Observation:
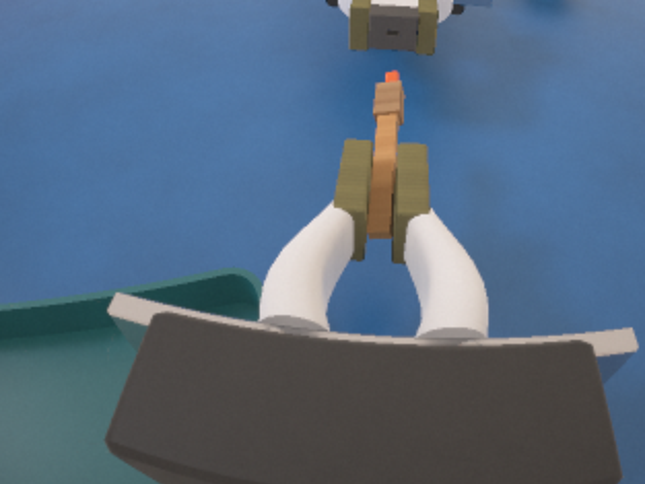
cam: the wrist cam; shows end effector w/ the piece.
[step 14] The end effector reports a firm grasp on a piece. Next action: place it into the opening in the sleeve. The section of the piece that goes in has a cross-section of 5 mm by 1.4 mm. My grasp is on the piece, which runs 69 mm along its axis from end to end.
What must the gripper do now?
Tilt the piece's tail end 9° toward the camera, pivoting on its tip. Turn it 14° clockwise, as seen from its tail end. Shift the piece 1 mm left and 6 mm toward the camera. Then slide it straight in.
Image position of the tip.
[391, 73]
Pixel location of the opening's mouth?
[392, 33]
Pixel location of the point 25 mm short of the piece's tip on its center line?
[388, 121]
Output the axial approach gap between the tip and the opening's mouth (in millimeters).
21
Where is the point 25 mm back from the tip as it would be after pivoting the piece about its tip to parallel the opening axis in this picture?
[389, 112]
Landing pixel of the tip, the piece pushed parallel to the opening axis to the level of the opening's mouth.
[393, 47]
